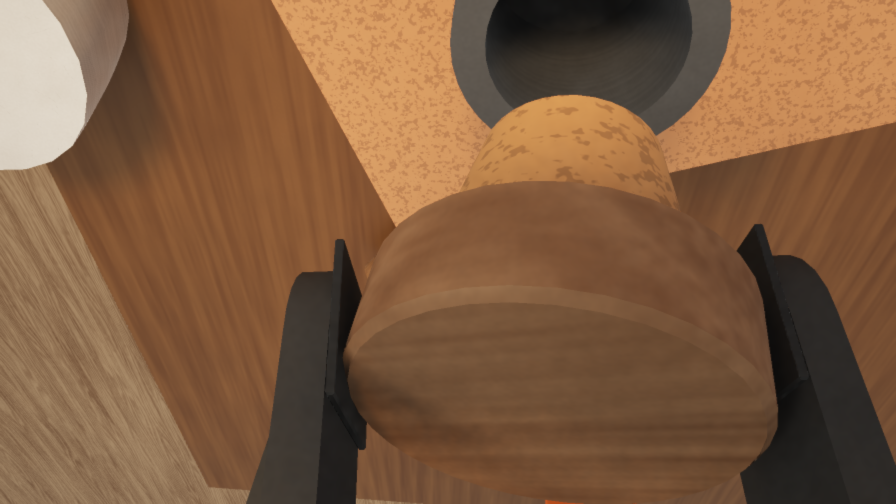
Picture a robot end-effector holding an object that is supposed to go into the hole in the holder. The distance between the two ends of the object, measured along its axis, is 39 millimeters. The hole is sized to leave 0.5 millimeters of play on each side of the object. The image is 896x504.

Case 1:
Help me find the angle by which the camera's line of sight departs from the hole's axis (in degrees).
28 deg
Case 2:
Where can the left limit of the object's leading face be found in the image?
(483, 173)
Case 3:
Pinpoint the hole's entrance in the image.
(586, 46)
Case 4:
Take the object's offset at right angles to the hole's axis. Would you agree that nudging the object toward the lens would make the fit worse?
No
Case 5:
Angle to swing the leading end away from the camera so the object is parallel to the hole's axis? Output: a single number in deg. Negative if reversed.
4
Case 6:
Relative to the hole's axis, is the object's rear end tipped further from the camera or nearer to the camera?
Further
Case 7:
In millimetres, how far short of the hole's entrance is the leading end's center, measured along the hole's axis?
24.6 mm
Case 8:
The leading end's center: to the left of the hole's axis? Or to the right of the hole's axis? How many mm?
Left, 4.6 mm
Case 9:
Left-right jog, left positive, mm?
-4.6 mm
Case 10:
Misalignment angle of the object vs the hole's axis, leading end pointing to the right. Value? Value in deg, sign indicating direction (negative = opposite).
8
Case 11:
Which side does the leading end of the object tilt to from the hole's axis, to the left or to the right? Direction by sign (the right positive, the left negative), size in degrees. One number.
8
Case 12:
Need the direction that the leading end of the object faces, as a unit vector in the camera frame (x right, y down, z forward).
[0.19, -0.75, 0.63]
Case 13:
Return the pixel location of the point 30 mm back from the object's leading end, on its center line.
(551, 349)
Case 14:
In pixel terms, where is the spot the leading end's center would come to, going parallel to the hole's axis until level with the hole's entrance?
(561, 79)
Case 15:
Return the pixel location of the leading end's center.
(570, 169)
